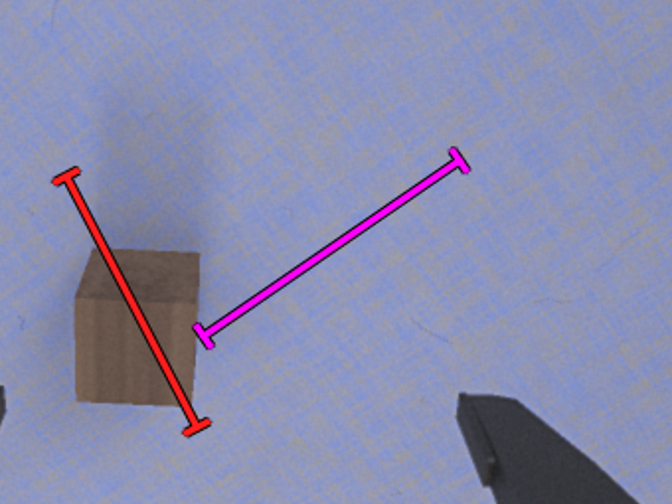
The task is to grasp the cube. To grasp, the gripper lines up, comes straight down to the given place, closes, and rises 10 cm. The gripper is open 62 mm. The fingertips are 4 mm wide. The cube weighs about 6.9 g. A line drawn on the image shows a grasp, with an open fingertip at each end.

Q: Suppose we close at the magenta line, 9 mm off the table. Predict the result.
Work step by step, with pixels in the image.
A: Open fingertips: [203, 336] and [459, 160]
Way in: a finger hits the cube at [193, 366].
Answer: A finger hits the cube on the way in.
